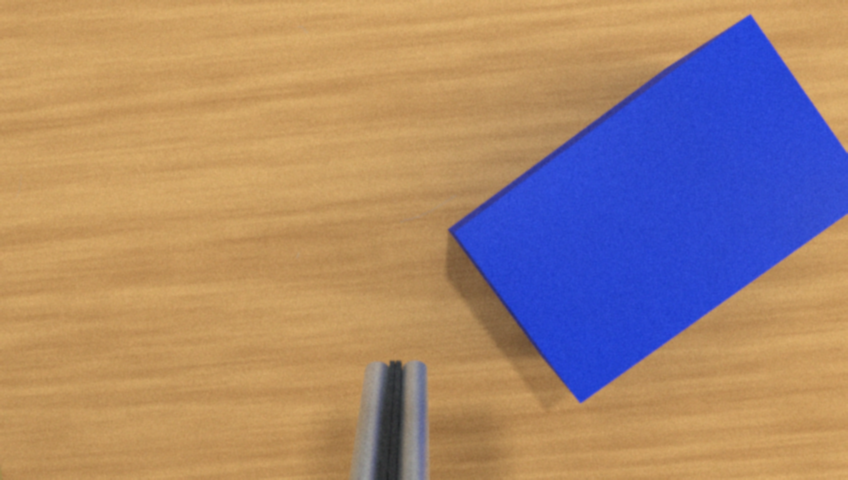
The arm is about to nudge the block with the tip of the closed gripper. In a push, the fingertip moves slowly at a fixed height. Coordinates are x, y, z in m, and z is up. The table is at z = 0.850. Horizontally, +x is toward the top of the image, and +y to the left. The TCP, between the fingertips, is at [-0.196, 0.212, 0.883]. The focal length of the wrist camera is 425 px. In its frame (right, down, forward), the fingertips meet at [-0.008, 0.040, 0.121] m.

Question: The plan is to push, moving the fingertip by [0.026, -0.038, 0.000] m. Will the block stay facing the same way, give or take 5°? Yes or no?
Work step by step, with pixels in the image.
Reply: The push goes from [397, 380] to [533, 289].
In the image, it goes mostly right.
The center of mass is at [629, 214]. Projected to the push's height, it's at [652, 213].
The push's line passes through the center of mass.
Pushing right, through the center of mass, slides it with almost no turn.
Answer: Yes

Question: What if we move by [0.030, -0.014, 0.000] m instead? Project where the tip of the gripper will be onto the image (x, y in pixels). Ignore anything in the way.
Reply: [448, 277]

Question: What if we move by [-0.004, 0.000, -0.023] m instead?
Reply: [402, 366]

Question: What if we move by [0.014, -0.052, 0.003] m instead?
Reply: [584, 334]
